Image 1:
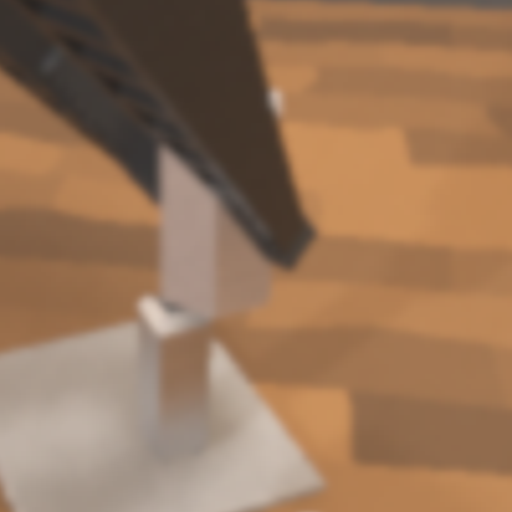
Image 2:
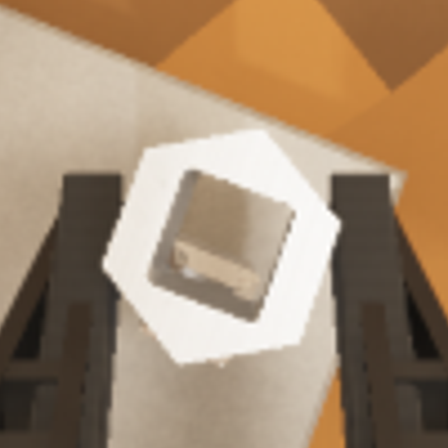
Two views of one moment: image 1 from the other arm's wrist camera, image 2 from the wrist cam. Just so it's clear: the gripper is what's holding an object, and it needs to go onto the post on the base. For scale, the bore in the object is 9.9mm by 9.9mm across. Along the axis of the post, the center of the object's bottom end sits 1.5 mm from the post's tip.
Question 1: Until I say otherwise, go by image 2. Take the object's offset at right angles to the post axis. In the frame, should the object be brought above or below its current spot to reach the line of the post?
Below
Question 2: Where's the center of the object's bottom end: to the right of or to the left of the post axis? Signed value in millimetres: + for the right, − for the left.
3.0
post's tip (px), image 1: (175, 302)
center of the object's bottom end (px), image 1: (217, 286)
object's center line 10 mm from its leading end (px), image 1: (218, 232)
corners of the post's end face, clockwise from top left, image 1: (144, 294), (187, 284), (207, 310), (162, 320)
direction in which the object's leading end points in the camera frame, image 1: [0.01, 0.84, 0.55]
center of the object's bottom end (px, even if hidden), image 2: (230, 236)
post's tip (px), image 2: (199, 304)
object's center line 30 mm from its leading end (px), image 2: (221, 244)
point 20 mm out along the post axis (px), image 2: (198, 319)
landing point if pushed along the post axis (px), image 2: (230, 236)
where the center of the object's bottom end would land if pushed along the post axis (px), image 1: (216, 294)
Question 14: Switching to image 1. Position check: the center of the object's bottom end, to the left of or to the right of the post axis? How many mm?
right, 6.6 mm
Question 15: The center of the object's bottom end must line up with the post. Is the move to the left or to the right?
left
